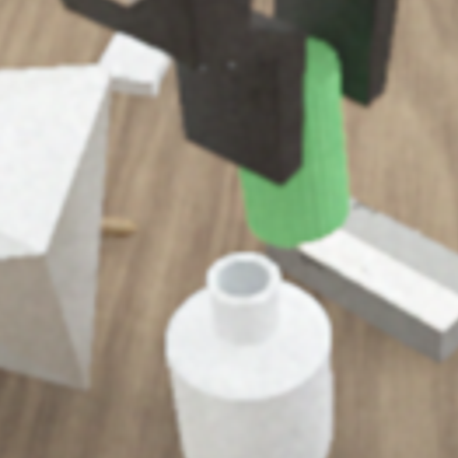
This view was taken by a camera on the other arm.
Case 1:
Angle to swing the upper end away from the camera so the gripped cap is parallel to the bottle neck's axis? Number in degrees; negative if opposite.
-3

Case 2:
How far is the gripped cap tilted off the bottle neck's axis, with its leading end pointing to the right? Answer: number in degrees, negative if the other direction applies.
4

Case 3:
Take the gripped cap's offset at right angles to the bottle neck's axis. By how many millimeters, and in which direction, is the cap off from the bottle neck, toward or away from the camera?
2.5 mm toward the camera

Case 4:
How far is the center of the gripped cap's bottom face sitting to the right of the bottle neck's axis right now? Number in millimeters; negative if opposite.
10.6

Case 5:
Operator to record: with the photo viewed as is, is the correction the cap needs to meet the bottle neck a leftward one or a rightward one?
Leftward

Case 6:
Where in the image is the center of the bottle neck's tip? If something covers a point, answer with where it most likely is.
(243, 278)

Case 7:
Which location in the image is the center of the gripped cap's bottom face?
(298, 213)

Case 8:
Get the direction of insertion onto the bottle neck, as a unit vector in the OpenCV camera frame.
[0.03, 0.66, 0.75]

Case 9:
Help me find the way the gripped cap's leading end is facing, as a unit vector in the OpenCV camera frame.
[0.11, 0.68, 0.72]

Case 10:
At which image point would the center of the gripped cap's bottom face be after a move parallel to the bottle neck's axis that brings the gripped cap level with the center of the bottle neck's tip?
(300, 284)
